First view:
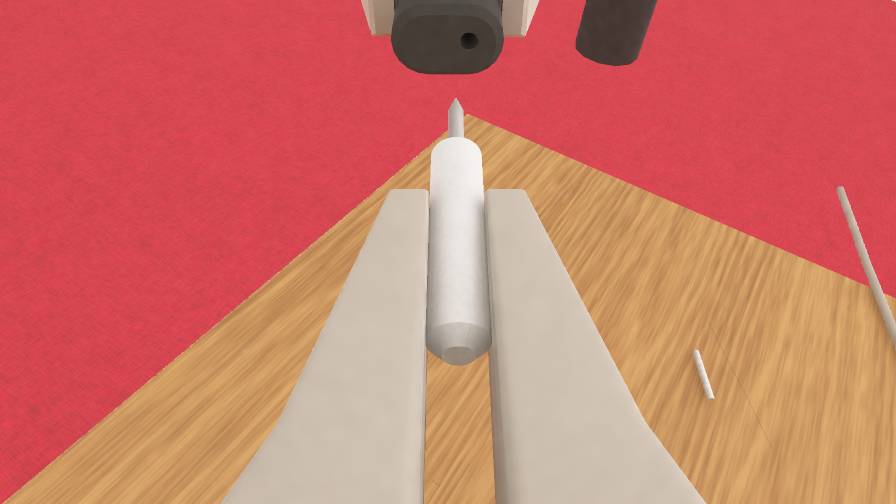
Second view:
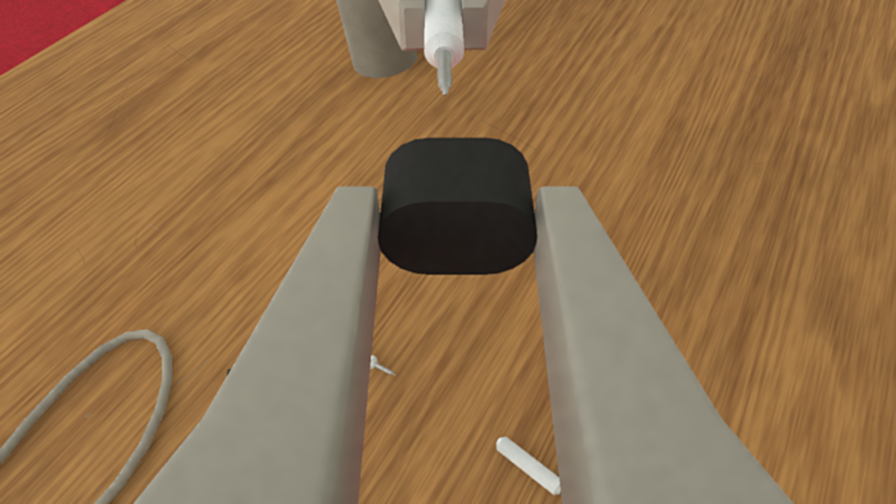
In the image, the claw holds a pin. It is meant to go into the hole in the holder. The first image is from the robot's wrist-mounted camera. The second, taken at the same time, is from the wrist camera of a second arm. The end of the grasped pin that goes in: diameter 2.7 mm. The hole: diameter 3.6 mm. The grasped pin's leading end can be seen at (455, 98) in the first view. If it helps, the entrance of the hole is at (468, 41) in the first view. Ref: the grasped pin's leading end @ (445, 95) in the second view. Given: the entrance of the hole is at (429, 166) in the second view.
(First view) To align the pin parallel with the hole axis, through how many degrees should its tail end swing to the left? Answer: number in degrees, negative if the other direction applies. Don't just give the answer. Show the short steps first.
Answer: Leading end at (455, 98)
50 mm back along its center line: (458, 324)
If it were straight, that would be at (452, 315)
The difference has a component of 6.1 px to the right
At about 8.09 px/mm, that's 6.1 / 8.09 = 0.8 mm
Its tail end leans asin(0.8 / 50) = 1° that way, so its leading end points to the left
Answer: 1

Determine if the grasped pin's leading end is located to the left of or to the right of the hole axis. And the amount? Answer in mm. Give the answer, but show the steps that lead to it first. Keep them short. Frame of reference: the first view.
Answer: Leading end at (455, 98), hole at (468, 41)
Gap along the axis ≈ 21.2 mm
Pushed straight in, it lands at (456, 43)
Its miss has a component of 12.3 px to the left
Scale that way ≈ 4.92 px/mm
Offset = 12.3 / 4.92 = 2.5 mm
Answer: 2.5 mm left

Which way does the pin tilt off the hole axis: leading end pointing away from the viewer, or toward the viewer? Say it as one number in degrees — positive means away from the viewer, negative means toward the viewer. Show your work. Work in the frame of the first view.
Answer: If it were straight, the pin would be seen about 31° from end-on
It's seen about 33° from end-on
Its tail end leans 33 - 31 = 2° away from the viewer, so its leading end points toward the viewer
Answer: -2
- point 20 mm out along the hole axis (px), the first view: (469, 93)
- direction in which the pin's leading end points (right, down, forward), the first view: [0.00, -0.73, 0.68]
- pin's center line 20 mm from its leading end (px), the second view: (444, 43)
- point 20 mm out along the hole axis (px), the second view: (431, 97)
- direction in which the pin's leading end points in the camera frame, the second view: [0.02, 0.71, -0.70]
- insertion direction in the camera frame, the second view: [0.00, 0.73, -0.68]
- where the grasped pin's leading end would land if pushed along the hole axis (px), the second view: (444, 168)

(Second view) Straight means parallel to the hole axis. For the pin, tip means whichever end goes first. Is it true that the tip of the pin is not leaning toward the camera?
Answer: No

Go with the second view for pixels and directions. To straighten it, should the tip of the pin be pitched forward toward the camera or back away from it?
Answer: The tip should be pitched back away from the camera.
